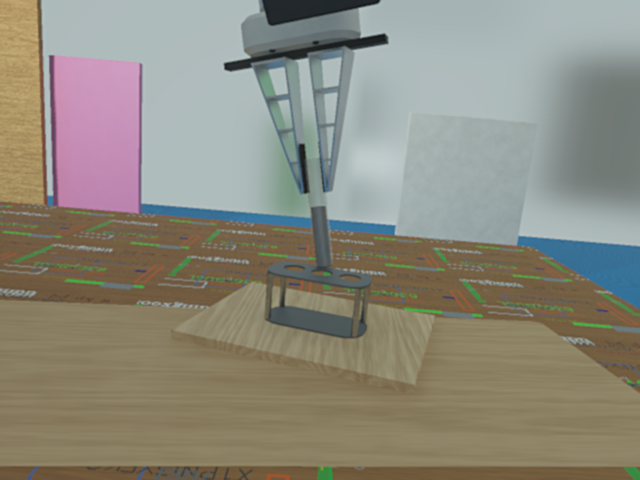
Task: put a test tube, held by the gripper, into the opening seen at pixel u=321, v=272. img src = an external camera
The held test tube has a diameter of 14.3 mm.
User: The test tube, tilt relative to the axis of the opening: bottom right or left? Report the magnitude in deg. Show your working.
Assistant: Bottom at [324, 265]
50 mm back along its center line: [318, 204]
If it were straight, that would be at [329, 204]
The difference has a component of 11.7 px left
At about 1.27 px/mm, that's 11.7 / 1.27 = 9.2 mm
Its top leans asin(9.2 / 50) = 11° that way, so its bottom points right
Final answer: 11° right

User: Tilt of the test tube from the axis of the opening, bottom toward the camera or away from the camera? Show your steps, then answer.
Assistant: If it were straight, the test tube would be seen about 75° from end-on
It's seen about 78° from end-on
Its top leans 78 - 75 = 3° away from the camera, so its bottom points toward the camera
Final answer: toward
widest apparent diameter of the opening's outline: 22 px
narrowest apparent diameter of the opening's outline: 6 px
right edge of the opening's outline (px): [332, 273]
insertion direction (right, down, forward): [-0.08, 0.97, 0.21]
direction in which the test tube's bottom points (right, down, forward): [0.10, 0.98, 0.15]
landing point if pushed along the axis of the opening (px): [324, 267]
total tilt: 11°
